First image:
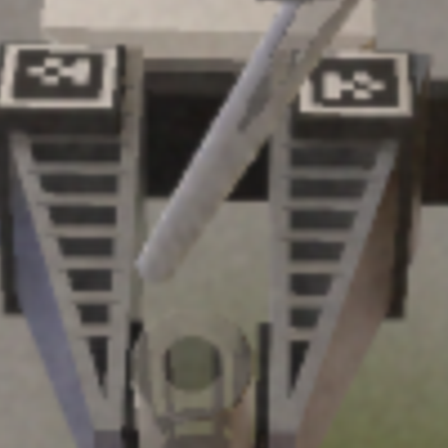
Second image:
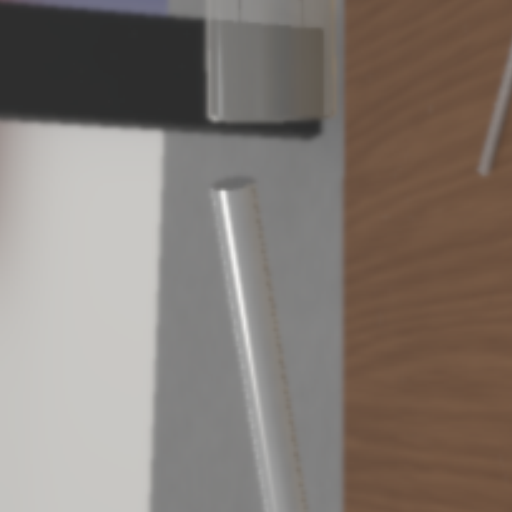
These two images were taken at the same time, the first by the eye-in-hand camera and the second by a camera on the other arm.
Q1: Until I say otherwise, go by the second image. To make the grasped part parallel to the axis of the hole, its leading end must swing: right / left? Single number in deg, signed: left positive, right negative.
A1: -8
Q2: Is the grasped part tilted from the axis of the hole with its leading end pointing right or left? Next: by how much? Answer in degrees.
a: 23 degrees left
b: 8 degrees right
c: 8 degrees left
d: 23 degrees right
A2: c
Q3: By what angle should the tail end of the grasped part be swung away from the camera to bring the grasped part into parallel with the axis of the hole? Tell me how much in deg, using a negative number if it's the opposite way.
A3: -13
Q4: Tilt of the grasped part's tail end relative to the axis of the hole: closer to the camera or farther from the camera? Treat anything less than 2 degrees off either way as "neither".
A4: farther
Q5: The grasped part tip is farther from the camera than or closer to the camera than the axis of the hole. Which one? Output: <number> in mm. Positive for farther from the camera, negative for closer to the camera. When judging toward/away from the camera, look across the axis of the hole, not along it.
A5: -9.3
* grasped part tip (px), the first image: [156, 264]
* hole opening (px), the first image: [192, 363]
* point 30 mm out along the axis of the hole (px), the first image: [188, 257]
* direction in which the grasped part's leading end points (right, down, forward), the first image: [-0.21, 0.16, 0.97]
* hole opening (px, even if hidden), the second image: [272, 118]
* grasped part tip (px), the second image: [232, 183]
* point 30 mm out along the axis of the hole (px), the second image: [277, 404]
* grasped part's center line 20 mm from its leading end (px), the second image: [263, 368]
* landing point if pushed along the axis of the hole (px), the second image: [231, 123]
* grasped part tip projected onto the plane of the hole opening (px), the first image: [158, 285]
